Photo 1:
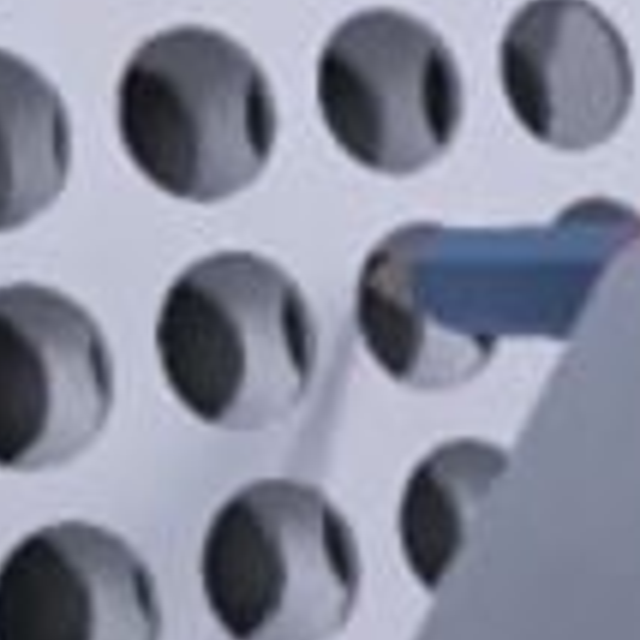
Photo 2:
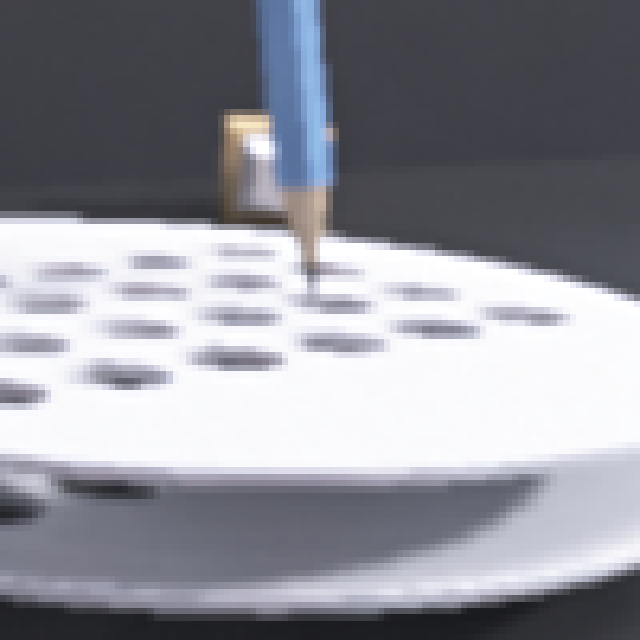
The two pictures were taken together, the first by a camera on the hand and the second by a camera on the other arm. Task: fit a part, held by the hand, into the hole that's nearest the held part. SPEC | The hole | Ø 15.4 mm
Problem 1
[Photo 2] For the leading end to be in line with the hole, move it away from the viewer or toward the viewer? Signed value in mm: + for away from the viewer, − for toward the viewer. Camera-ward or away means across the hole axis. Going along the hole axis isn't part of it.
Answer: -6.4
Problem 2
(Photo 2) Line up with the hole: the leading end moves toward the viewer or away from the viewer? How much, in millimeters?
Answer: toward, 6.4 mm
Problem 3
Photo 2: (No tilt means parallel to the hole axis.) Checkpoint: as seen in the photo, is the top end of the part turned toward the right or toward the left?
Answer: left
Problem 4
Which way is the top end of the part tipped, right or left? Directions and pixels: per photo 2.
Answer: It's tipped left.
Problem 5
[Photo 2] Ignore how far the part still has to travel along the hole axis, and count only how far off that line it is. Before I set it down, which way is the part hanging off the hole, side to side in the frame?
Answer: Left
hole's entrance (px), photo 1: (430, 306)
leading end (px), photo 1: (369, 280)
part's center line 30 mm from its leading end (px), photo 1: (530, 282)
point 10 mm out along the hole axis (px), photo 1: (491, 292)
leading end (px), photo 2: (312, 290)
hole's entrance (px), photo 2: (326, 302)
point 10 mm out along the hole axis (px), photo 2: (332, 236)
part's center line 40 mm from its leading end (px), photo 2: (288, 27)
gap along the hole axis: 0.5 mm
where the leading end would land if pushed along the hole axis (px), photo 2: (312, 293)
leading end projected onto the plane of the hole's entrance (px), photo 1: (366, 280)
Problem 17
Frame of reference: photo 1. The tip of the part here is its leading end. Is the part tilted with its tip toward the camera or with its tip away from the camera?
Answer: It's tilted 7° with its tip away from the camera.
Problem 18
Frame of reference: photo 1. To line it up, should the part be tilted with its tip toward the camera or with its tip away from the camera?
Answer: Tilt it 7° with its tip toward the camera.
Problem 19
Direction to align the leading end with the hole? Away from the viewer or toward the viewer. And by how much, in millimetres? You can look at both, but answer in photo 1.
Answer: away, 5.8 mm
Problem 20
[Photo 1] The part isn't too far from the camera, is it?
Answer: No, it isn't.
